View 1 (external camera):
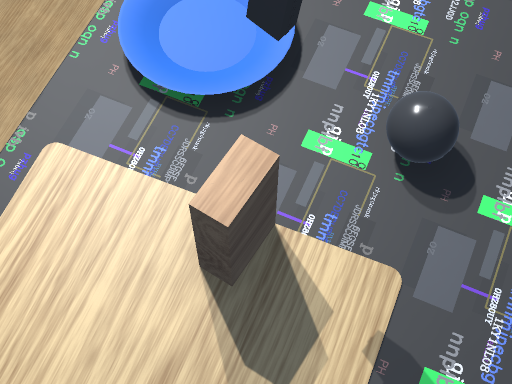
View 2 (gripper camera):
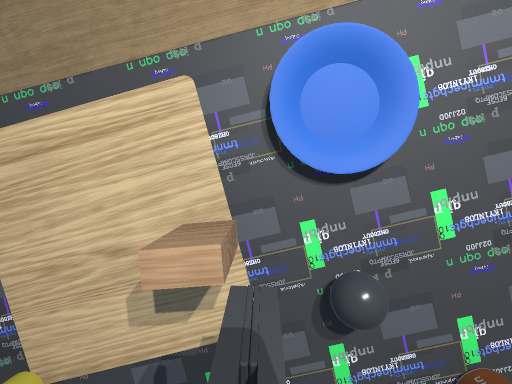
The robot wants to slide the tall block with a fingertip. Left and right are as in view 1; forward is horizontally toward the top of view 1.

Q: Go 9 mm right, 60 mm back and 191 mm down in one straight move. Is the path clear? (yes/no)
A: no
